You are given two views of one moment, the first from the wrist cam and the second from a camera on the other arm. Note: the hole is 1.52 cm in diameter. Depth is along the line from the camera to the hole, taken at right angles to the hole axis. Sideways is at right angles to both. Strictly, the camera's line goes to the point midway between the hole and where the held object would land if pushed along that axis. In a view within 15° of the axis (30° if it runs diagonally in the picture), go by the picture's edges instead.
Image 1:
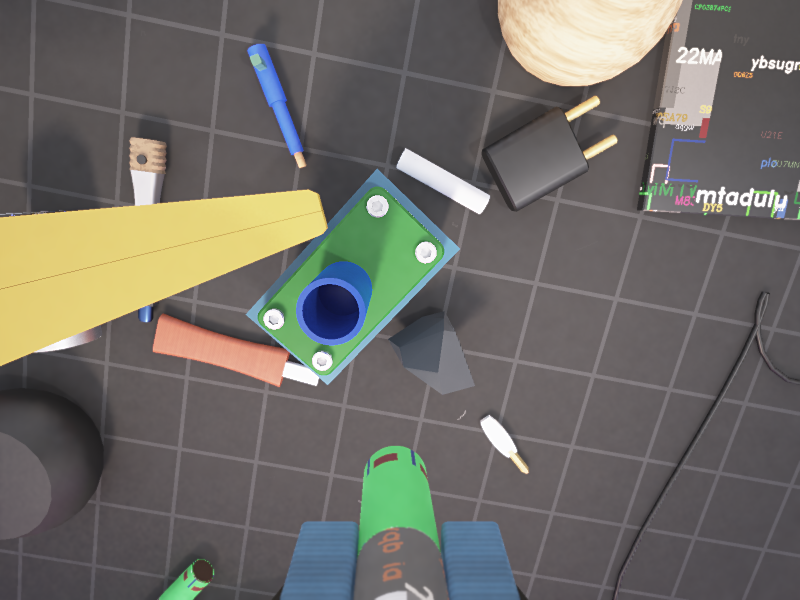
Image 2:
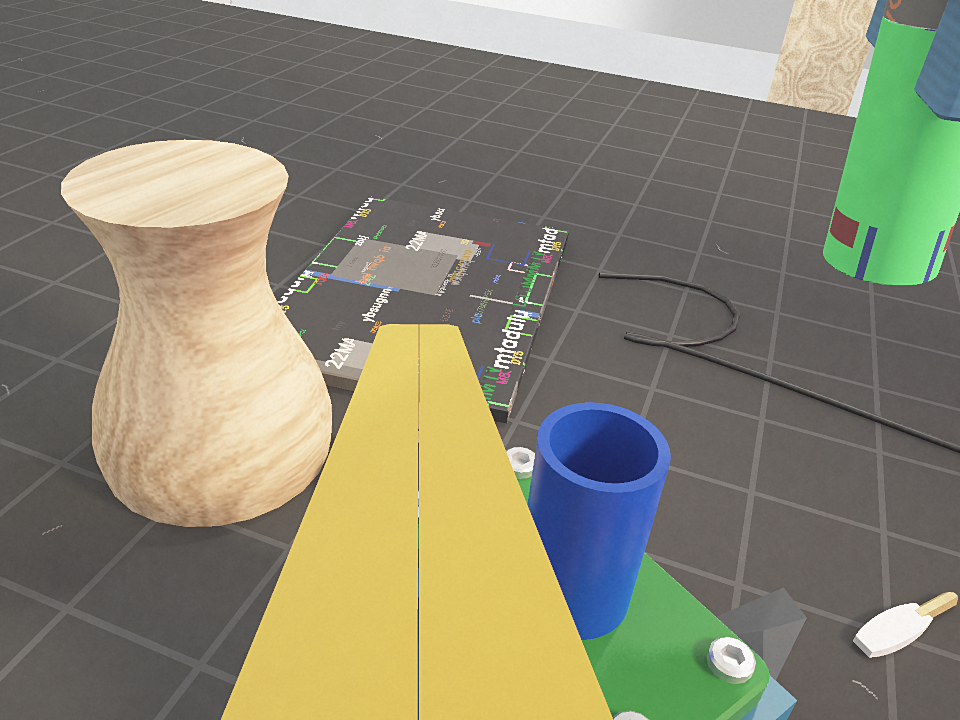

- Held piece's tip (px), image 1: (395, 474)
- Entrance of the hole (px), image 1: (330, 312)
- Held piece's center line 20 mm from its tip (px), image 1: (397, 527)
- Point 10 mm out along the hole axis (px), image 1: (325, 322)
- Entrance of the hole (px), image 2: (603, 444)
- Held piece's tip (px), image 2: (878, 263)
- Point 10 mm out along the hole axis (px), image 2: (616, 387)
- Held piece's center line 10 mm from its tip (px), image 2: (899, 192)
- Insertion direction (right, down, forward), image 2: [-0.07, 0.81, 0.58]
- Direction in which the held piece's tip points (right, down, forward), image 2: [0.00, 0.84, 0.54]
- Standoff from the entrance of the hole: 24.9 mm
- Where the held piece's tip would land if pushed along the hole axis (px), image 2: (819, 406)
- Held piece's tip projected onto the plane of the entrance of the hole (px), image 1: (396, 423)

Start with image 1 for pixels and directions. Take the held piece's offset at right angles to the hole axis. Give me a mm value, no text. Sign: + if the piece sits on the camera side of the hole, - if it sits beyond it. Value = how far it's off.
-28.0

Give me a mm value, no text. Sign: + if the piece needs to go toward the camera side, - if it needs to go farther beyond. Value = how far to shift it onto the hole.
28.0

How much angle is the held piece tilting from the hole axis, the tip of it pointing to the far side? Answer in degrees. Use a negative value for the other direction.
5

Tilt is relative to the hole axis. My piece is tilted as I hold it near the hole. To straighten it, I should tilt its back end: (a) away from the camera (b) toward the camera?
a

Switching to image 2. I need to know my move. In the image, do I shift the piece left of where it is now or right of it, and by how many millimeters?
Left of it, 27.0 mm

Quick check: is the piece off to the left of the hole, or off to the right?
It's off to the right.
